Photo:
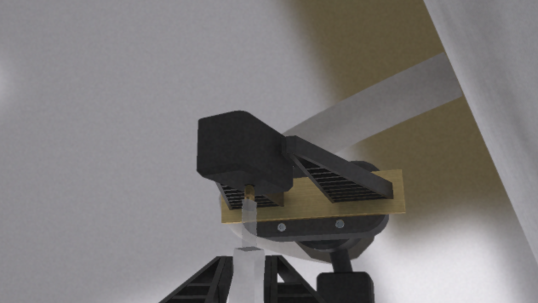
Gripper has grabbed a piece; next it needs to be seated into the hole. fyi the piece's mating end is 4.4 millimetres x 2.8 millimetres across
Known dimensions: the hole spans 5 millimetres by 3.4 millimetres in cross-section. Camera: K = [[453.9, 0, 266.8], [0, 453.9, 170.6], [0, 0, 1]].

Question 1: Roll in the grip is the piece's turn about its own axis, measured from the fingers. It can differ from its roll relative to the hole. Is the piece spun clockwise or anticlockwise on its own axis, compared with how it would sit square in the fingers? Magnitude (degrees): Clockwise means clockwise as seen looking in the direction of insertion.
Hard to tell from this view: somewhere between 13° anticlockwise and 52° anticlockwise. A closer look or another angle would help.
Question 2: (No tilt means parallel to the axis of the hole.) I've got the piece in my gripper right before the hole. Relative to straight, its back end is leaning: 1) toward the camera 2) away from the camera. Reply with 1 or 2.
1
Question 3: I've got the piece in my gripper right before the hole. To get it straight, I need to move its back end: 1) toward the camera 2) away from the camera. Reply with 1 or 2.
2
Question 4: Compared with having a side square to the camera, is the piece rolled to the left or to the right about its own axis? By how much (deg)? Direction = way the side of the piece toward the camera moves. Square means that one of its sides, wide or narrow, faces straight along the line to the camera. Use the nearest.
Can't tell exactly from this view: somewhere between 38° left and 1° right. I'd look again from closer, or from another side.
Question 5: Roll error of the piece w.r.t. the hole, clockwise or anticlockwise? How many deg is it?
Can't tell exactly from this view: somewhere between 23° clockwise and 16° anticlockwise. I'd look again from closer, or from another side.
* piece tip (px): (249, 185)
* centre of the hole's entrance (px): (249, 185)
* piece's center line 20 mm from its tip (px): (249, 240)
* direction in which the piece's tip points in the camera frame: [-0.01, -0.94, 0.34]
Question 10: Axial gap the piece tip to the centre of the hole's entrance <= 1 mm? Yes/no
yes
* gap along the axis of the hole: 0.2 mm
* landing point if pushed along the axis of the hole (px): (249, 185)
